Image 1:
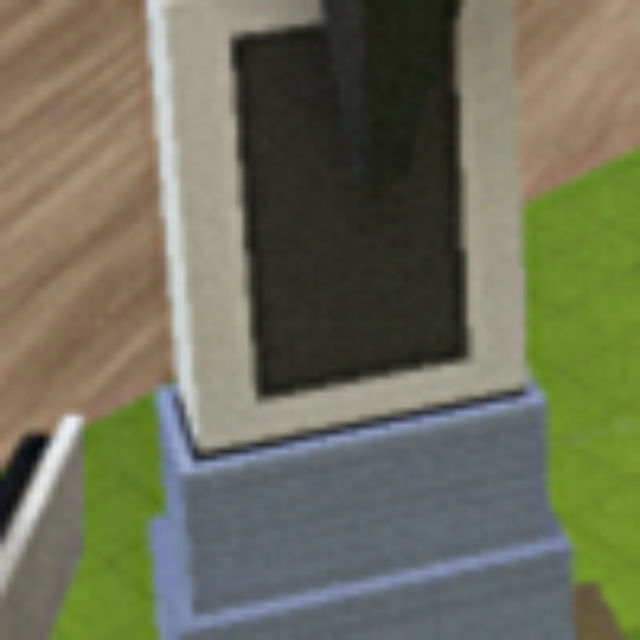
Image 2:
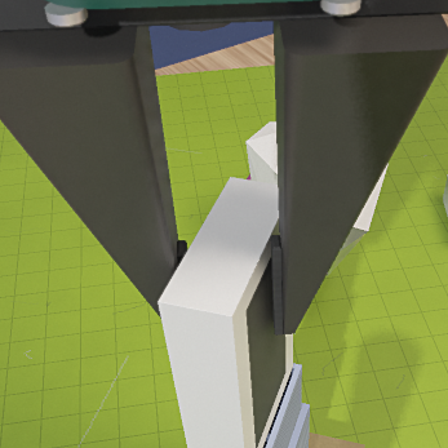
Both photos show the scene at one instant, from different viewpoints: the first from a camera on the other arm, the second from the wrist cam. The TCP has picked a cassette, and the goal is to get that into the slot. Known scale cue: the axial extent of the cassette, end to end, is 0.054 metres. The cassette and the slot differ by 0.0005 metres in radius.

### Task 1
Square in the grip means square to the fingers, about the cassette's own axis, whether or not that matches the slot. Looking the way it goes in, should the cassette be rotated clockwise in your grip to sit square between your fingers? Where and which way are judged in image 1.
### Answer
No
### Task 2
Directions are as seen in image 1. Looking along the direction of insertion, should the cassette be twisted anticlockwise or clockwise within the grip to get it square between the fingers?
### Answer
anticlockwise
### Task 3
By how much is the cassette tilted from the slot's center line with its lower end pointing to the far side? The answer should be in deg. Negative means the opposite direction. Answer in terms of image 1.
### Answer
0
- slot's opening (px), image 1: (348,394)
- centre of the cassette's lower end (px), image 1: (351,387)
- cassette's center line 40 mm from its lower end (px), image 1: (333,72)
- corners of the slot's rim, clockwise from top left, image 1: (171,393), (491,331), (529,396), (192,463)
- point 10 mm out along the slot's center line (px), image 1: (344,318)
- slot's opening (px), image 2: (245,419)
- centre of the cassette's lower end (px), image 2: (246,416)
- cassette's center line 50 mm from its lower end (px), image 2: (232,257)
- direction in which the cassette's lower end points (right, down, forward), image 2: [0.00, 0.63, 0.77]
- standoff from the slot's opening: 0.8 mm
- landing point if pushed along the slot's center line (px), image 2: (246,418)
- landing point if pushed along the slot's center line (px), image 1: (352,394)
